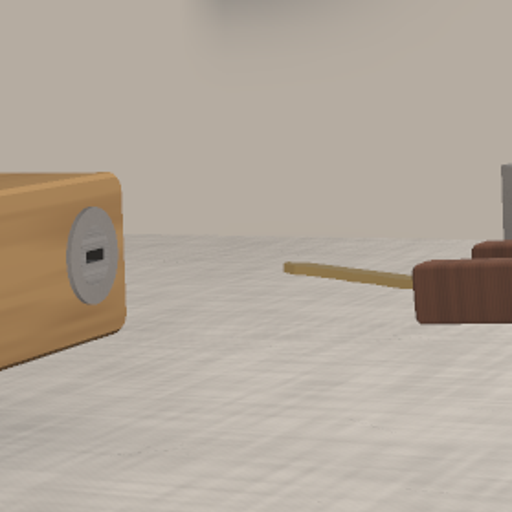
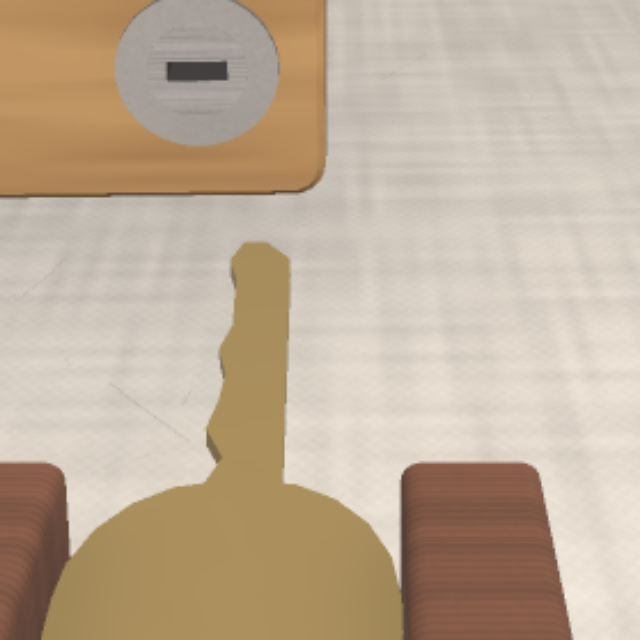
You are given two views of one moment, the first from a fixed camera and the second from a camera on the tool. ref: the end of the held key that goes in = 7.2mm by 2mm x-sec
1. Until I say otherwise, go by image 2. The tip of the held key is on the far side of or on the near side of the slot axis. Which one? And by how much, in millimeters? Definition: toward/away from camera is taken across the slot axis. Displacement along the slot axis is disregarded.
1 mm to the far side

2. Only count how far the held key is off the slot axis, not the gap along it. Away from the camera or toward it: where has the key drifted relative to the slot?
Away from it

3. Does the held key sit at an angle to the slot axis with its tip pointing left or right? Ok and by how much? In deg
1 degree left

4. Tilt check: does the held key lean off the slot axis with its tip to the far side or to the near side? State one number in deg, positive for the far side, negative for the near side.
-5

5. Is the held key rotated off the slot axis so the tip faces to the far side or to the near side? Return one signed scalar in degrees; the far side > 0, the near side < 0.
-5

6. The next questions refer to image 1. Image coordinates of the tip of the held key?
(285,267)

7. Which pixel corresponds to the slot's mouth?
(95,255)

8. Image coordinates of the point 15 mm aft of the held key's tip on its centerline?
(351,275)

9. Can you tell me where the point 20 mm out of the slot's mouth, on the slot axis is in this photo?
(176,257)

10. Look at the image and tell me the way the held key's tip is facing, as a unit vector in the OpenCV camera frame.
[-0.88, -0.07, 0.47]

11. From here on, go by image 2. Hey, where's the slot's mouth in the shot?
(197,71)

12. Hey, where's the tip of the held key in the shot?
(255,249)

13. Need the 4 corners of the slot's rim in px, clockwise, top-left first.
(166,61), (227,61), (227,80), (166,81)

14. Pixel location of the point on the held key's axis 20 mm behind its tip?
(244,386)

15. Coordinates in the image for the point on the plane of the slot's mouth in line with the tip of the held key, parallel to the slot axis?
(271,90)

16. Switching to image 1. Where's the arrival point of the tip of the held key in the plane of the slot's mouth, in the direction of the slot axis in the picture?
(116,263)
